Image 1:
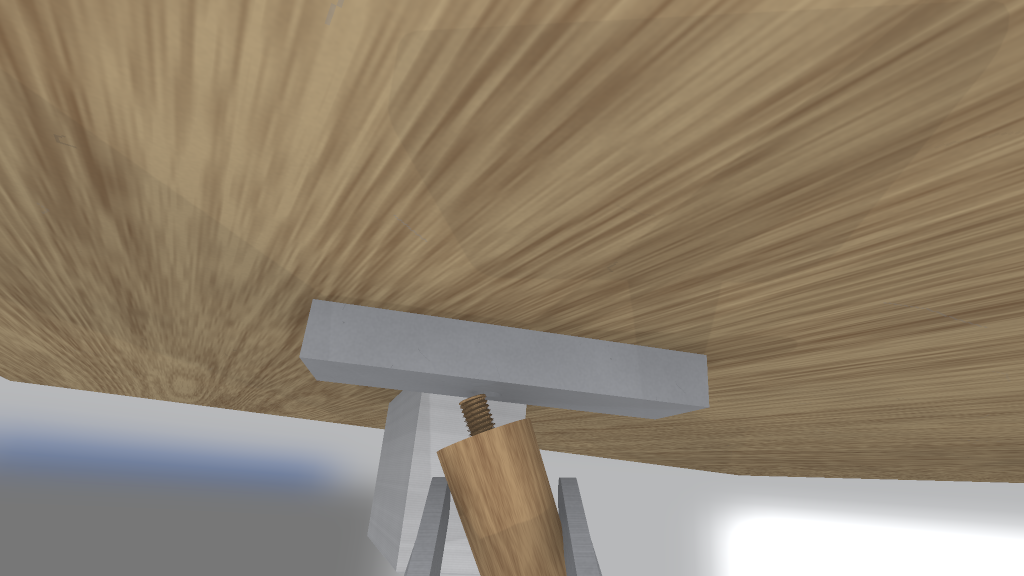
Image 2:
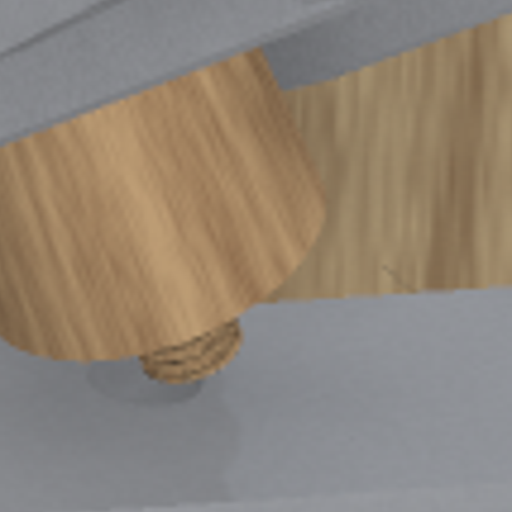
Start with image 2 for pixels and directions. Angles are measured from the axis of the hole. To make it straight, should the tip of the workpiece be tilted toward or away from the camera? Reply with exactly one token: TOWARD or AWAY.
TOWARD
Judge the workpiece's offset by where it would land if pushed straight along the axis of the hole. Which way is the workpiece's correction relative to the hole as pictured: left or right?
Left
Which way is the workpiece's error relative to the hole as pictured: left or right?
Right
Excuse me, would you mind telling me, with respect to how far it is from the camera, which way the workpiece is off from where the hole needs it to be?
Too far from the camera
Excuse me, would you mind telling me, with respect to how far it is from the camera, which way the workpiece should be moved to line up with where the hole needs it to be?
Nearer the camera
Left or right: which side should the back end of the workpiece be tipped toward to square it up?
Right
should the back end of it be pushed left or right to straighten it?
right
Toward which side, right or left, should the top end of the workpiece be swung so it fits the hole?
right
